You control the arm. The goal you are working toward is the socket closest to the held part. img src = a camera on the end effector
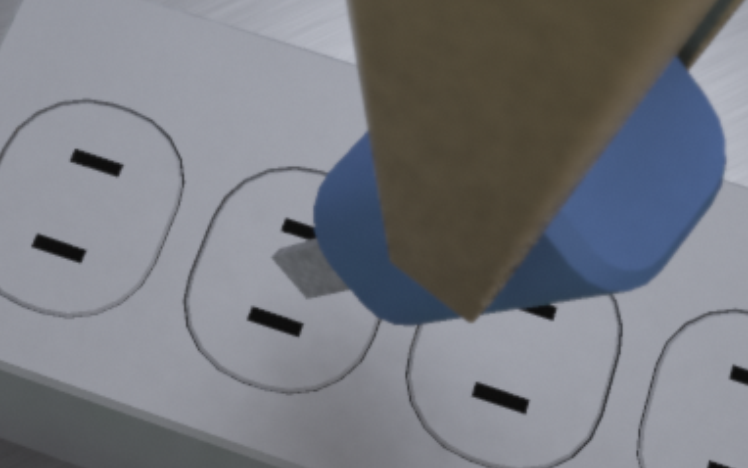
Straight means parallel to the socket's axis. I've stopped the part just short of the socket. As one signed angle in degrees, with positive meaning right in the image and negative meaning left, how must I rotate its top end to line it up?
-28°

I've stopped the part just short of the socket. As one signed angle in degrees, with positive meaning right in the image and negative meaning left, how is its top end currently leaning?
28°

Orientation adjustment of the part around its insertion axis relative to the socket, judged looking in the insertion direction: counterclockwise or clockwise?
counterclockwise

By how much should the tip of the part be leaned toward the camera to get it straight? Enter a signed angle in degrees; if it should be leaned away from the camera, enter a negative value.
10°

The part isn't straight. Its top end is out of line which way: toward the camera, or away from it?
toward

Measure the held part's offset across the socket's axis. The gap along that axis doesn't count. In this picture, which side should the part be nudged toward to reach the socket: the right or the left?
It should be nudged toward the left.

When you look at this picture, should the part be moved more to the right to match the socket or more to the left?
left

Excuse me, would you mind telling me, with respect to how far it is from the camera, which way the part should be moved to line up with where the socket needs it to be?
Farther from the camera
